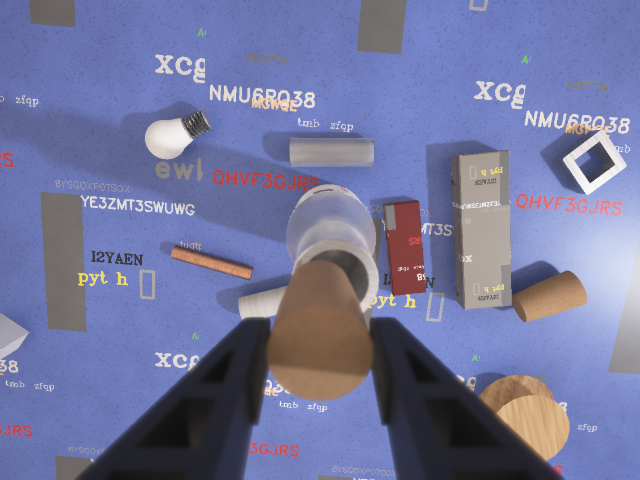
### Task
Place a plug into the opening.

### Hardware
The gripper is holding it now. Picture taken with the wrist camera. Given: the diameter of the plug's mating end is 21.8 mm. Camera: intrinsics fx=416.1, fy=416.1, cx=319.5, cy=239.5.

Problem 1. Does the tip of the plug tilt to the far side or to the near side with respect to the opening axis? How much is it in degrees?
4° to the near side
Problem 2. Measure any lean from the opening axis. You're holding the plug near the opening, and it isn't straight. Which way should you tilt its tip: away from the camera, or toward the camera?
away
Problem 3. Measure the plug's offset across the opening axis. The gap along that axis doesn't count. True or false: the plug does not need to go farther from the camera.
False
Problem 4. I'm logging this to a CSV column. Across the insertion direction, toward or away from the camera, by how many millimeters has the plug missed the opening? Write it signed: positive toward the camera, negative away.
2
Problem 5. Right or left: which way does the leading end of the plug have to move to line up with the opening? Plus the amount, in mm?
5 mm right
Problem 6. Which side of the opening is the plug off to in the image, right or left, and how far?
Left, 5 mm
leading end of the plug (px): (319,288)
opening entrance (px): (335,282)
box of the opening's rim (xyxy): [301, 249, 368, 313]
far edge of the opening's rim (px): (336,314)
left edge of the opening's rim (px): (301,283)
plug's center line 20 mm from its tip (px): (319,318)
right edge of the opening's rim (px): (368,281)
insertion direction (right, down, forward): [0.01, -0.20, 0.98]
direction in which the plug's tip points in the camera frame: [0.00, -0.27, 0.96]
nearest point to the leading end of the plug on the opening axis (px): (336,294)
